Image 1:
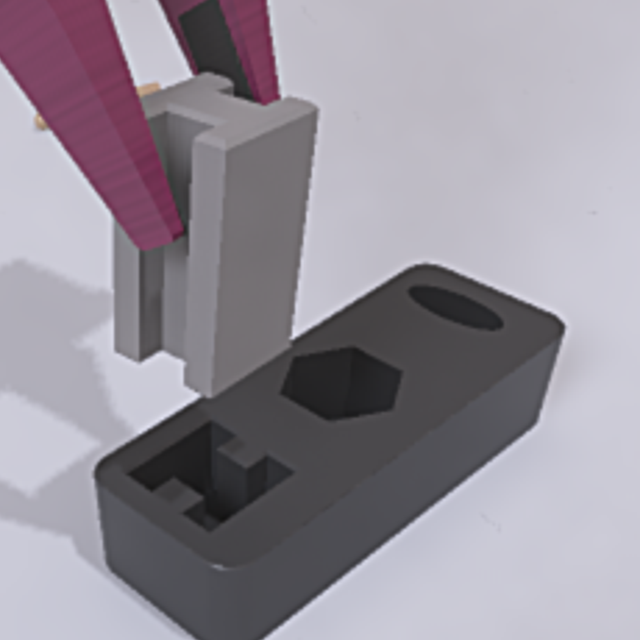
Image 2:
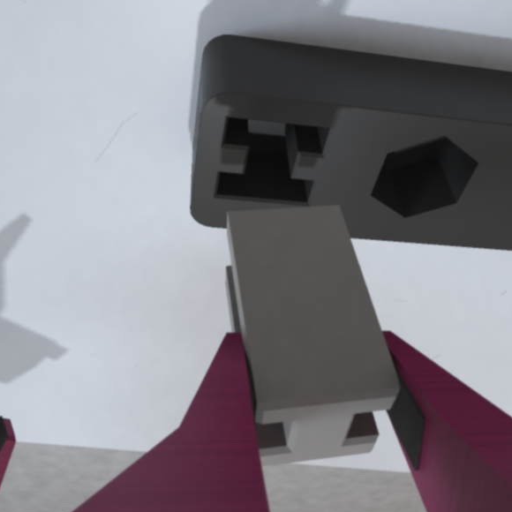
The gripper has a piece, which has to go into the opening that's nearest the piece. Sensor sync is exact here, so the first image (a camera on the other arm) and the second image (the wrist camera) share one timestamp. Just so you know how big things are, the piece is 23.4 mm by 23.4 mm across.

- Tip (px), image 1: (202,353)
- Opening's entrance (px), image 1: (210,470)
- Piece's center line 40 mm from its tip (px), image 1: (213,132)
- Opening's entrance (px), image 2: (271,164)
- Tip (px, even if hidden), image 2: (278,243)
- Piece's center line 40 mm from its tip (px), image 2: (316,410)
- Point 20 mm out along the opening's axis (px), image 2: (276,220)
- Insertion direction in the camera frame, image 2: [-0.06, -0.72, 0.69]
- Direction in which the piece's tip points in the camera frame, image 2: [-0.15, -0.72, 0.67]
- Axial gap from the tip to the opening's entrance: 28.5 mm
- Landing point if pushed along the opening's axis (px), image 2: (270,160)
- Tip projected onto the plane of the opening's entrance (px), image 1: (204,468)
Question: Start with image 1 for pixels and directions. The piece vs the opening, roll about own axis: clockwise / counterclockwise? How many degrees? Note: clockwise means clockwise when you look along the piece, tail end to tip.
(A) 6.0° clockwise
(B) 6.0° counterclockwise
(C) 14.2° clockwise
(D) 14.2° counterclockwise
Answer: B
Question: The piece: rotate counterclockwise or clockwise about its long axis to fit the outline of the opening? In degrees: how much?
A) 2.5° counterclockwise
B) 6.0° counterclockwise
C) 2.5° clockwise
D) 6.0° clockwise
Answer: D
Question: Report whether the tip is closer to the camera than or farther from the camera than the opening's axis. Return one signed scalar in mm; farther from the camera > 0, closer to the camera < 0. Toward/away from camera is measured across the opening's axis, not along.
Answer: 0.6
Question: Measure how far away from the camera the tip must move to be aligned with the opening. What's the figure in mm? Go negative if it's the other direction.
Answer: -0.6
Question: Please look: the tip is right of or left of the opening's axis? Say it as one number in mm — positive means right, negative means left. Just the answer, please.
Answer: -1.2
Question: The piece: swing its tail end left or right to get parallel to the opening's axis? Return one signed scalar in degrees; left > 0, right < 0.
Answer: 3.7
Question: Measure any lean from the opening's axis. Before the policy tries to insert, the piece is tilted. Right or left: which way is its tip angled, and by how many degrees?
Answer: Left, 3.7 degrees
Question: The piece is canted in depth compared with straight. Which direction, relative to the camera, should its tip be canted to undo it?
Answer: Away from the camera
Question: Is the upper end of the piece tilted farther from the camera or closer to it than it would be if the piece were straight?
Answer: farther
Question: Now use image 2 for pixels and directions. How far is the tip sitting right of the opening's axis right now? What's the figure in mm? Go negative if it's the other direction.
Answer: -0.1
